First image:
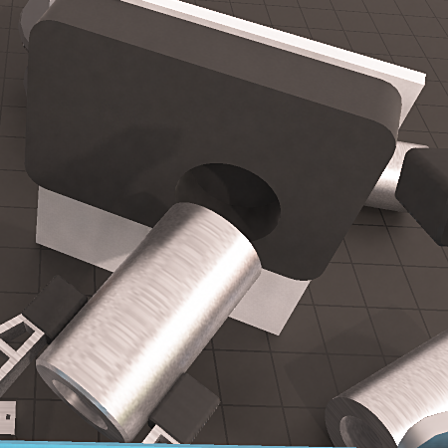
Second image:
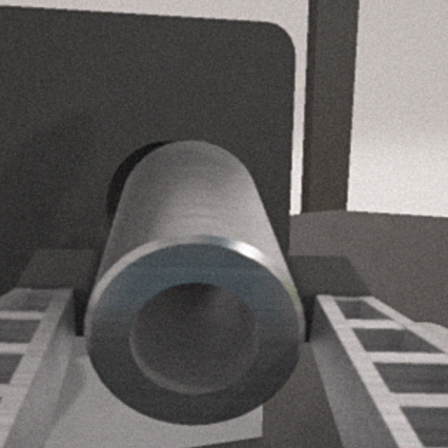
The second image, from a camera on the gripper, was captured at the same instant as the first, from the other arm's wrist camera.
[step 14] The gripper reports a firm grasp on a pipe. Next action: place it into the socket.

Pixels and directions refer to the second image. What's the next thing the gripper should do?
Tilt the pipe's rear end 17 degrees up in the image and 14 degrees away from the camera, pivoting on its tip. Then push it straight in.

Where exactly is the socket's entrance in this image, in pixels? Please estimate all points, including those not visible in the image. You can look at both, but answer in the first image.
(226, 204)

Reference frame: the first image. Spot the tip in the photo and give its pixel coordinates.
(213, 243)

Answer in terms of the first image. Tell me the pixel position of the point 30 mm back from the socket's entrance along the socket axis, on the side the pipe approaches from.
(198, 280)

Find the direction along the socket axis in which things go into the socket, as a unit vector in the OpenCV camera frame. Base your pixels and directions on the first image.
[0.38, -0.67, 0.64]

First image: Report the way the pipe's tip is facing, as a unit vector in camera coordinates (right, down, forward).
[0.64, -0.68, 0.36]

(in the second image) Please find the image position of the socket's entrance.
(168, 206)

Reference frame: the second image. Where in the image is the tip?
(189, 210)

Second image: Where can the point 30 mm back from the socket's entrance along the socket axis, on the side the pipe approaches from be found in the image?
(210, 216)

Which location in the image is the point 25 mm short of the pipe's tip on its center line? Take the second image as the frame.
(191, 252)

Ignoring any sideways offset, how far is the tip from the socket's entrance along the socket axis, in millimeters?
15.9 mm

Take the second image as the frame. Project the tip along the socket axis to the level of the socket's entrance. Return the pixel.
(169, 205)

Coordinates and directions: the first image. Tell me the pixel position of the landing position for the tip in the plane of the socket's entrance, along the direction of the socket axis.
(227, 204)

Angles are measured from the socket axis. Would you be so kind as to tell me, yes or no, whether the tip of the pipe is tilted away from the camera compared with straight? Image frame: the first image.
No

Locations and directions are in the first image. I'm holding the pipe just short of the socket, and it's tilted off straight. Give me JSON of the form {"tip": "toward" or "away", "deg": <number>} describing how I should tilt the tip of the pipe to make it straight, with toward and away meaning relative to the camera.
{"tip": "away", "deg": 14}
